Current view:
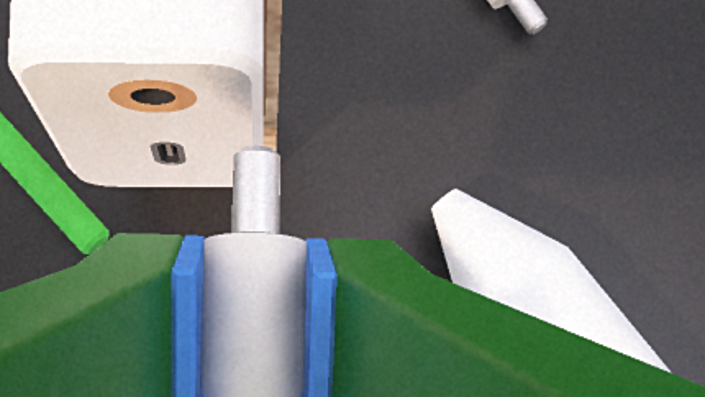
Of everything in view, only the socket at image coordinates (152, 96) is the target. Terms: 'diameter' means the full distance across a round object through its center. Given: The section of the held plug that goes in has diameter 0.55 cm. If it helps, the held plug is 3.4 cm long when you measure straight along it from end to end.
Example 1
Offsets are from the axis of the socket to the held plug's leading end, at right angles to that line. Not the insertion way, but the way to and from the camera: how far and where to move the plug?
10.2 mm farther from the camera
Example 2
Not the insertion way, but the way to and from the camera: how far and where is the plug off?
10.2 mm too close to the camera
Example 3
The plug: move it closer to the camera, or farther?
Farther
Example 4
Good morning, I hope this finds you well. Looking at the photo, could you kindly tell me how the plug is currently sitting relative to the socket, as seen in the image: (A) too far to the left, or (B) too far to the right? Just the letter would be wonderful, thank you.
B
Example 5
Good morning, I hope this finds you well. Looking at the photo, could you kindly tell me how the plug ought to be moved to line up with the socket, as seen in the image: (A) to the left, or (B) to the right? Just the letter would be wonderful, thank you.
A
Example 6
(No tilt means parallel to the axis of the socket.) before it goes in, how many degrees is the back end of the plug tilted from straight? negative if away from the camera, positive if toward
-3°
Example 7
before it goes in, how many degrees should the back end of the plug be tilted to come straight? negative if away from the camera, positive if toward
+3°
